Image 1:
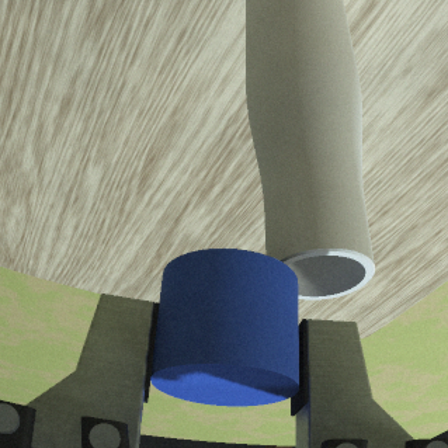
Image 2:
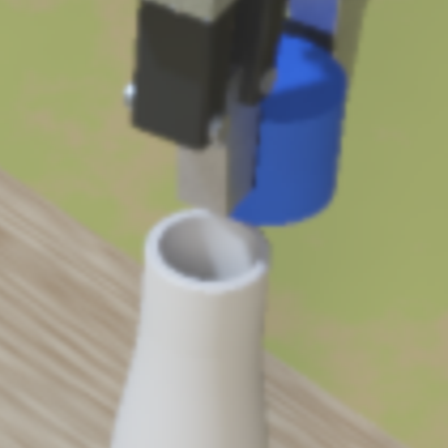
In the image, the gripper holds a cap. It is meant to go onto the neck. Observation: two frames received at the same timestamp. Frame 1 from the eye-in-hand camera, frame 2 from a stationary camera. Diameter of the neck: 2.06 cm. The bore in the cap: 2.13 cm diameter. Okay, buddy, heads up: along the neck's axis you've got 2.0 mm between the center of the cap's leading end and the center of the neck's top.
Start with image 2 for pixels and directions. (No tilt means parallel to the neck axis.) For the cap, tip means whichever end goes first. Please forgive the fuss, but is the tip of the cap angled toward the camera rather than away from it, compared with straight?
Yes

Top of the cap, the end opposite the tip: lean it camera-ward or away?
Camera-ward

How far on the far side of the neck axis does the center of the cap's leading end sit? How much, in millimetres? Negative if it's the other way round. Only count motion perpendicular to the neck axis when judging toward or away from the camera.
+16

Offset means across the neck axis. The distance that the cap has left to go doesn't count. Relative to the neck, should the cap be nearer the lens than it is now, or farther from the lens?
Nearer

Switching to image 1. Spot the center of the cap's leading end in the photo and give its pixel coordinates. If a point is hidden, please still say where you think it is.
(230,280)

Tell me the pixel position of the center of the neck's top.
(321,277)

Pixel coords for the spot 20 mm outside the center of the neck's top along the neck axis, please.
(330,375)

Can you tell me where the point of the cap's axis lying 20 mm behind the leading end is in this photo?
(224,383)

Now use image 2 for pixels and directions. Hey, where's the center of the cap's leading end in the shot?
(262,182)

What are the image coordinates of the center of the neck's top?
(209,248)

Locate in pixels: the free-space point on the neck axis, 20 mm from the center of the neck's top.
(218,151)

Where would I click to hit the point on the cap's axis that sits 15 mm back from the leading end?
(269,107)

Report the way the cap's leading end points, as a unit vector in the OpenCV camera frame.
[-0.05, 0.73, 0.69]

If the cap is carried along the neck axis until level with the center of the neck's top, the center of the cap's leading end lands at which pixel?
(261,191)

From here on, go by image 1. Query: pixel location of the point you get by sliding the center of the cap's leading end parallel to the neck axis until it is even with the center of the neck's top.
(230,270)

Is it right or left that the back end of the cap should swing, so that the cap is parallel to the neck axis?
right

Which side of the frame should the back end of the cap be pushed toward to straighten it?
Right
